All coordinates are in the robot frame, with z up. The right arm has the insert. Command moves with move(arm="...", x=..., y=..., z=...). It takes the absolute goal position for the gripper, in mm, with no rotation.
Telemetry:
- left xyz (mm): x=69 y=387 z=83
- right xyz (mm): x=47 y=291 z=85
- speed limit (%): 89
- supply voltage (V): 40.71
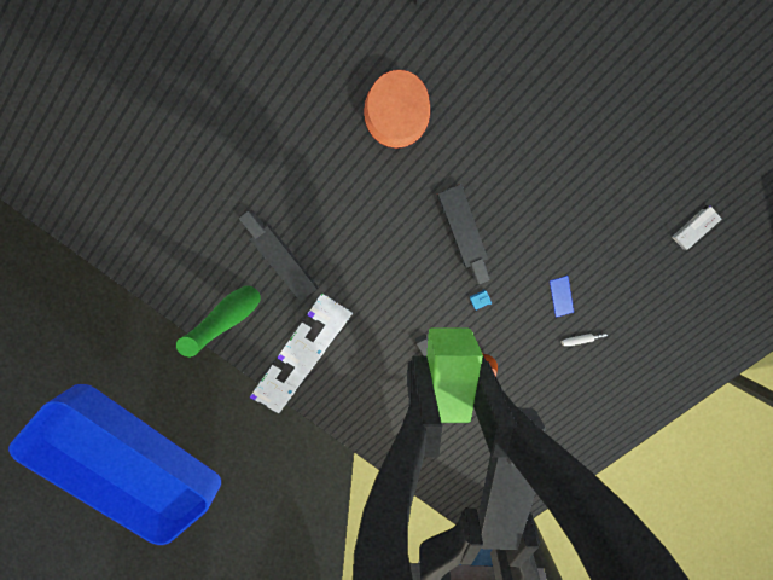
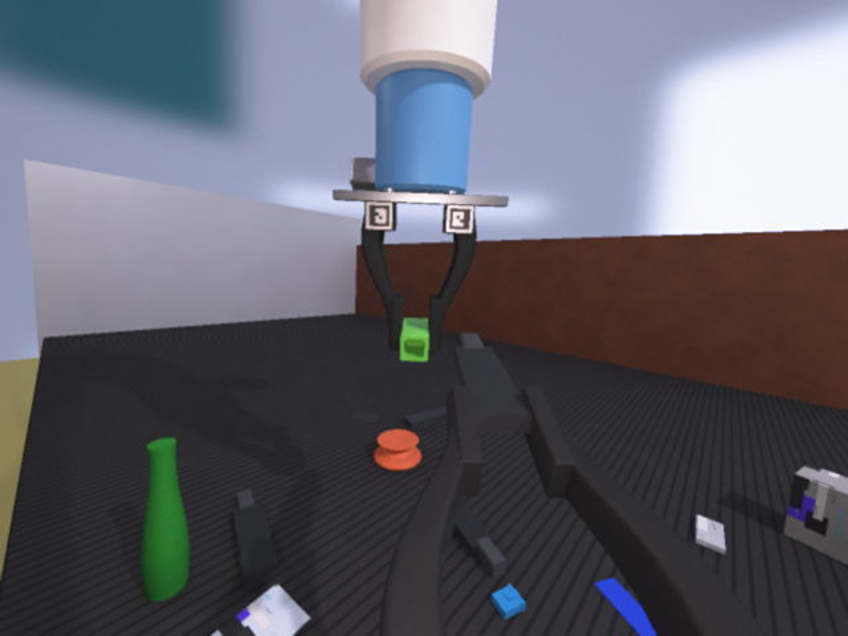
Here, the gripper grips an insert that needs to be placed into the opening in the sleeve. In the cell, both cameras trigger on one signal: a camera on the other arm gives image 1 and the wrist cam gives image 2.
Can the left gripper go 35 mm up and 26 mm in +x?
move(arm="left", x=95, y=387, z=118)
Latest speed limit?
89%
